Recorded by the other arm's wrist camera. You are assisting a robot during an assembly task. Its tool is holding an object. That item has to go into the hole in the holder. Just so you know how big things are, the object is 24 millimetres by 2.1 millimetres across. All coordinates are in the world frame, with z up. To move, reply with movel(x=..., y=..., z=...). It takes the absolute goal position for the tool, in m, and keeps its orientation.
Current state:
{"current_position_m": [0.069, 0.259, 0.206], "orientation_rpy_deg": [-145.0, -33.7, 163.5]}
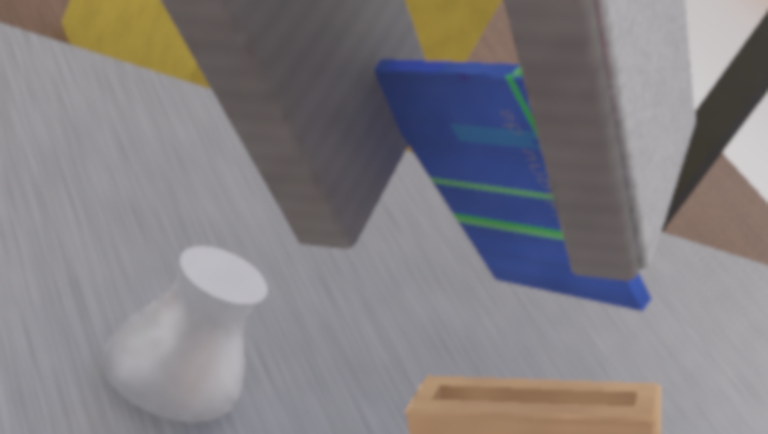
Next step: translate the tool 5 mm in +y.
movel(x=0.069, y=0.264, z=0.206)
